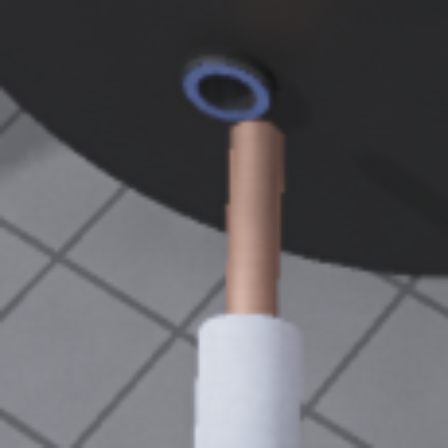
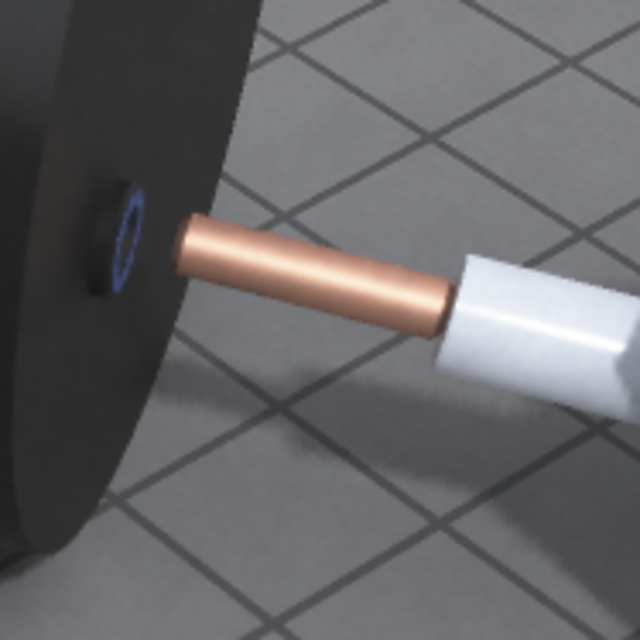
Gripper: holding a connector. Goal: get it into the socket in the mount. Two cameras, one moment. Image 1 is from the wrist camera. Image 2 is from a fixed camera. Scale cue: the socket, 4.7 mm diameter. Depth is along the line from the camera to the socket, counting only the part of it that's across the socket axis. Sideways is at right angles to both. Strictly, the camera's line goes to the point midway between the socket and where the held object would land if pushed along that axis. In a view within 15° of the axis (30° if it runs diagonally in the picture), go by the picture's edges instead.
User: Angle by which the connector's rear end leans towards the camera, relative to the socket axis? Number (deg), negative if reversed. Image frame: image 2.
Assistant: -7.9

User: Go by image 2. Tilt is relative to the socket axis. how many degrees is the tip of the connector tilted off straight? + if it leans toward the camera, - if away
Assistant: +7.9°

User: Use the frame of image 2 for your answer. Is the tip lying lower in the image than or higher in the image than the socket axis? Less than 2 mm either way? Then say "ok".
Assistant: ok

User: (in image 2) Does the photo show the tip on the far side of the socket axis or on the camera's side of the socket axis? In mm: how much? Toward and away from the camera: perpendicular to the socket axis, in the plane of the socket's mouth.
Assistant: 2.7 mm to the far side

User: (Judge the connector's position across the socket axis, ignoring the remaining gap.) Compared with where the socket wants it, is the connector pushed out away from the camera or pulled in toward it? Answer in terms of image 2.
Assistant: Pushed out

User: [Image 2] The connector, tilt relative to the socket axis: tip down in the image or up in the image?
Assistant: up

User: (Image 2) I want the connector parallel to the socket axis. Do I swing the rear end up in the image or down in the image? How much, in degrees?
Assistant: 2.8° up
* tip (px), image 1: (257, 128)
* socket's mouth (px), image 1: (226, 93)
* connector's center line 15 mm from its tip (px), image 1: (252, 298)
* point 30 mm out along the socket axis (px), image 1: (165, 426)
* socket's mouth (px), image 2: (127, 241)
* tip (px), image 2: (175, 241)
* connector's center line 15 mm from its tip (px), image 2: (403, 300)
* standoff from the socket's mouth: 2.6 mm
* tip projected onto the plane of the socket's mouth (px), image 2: (136, 233)
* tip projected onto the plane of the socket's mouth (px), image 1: (261, 103)

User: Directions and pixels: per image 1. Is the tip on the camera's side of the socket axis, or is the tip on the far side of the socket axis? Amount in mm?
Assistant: 0.1 mm to the far side

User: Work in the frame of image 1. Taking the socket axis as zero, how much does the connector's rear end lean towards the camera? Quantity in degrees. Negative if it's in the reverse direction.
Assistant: -4.8

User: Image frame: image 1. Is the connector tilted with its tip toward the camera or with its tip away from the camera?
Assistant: It's tilted 4.8° with its tip toward the camera.
